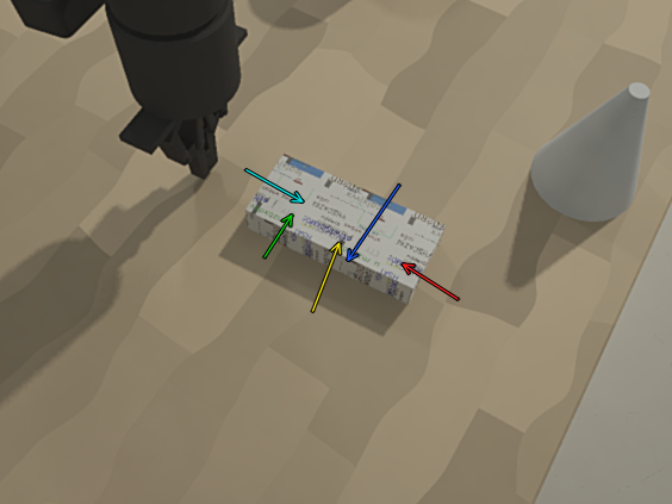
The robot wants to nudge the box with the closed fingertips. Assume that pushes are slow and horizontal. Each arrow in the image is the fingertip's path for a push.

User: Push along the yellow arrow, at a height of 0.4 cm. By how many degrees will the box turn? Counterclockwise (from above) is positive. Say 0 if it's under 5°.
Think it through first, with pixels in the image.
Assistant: The push goes from (312, 311) to (339, 243).
In the image, it goes mostly up.
The center of mass is at (344, 226). Projected to the push's height, it's at (343, 232).
The push's line passes through the center of mass.
Pushing up, through the center of mass, slides it with almost no turn.
Answer: 0
